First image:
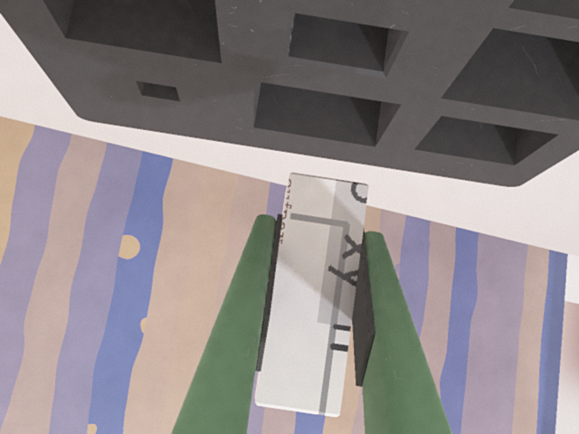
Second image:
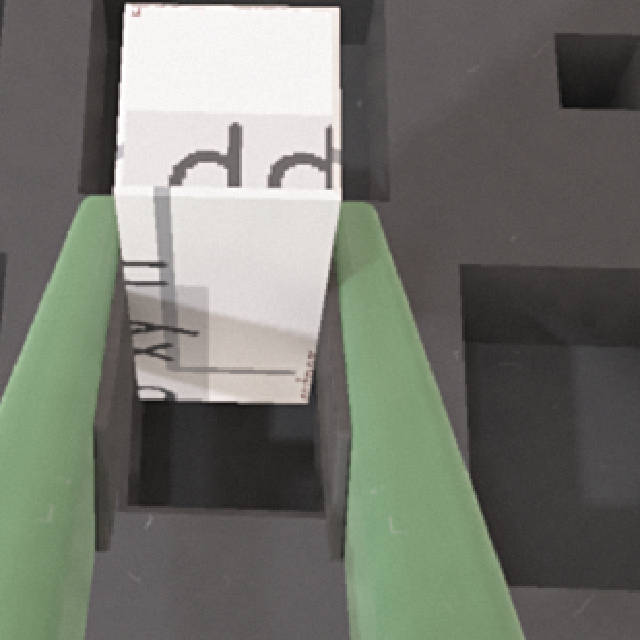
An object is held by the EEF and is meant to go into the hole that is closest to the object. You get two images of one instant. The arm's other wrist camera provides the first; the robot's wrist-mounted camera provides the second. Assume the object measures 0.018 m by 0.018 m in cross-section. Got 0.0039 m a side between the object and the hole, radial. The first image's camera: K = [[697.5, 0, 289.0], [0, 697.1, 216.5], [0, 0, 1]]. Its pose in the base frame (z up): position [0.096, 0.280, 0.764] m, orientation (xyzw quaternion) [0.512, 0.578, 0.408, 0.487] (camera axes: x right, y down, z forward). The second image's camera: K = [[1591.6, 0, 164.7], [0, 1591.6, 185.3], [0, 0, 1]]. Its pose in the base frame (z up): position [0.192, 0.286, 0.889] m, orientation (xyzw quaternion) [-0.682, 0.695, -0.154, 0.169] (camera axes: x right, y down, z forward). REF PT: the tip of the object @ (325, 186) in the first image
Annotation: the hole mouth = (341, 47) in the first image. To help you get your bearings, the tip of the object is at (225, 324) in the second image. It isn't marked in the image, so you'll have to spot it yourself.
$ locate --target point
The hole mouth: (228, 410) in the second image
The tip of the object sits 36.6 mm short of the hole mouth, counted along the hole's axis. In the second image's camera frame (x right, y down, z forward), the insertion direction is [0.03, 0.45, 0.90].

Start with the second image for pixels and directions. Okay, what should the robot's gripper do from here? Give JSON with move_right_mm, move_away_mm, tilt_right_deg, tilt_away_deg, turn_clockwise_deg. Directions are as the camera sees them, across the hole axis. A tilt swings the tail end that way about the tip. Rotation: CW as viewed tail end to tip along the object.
{"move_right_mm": 0.7, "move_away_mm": 2.3, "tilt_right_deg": 0, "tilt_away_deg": 0, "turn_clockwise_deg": 0}
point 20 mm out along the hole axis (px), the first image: (330, 123)
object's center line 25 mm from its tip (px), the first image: (310, 290)
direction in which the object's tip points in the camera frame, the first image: [0.14, -0.97, 0.19]
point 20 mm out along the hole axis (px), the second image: (230, 357)
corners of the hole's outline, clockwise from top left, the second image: (136, 316), (326, 321), (327, 509), (126, 503)
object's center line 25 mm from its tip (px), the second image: (227, 230)
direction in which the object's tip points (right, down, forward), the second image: [0.03, 0.44, 0.90]
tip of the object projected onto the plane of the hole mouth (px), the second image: (222, 426)
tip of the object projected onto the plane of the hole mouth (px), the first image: (345, 44)
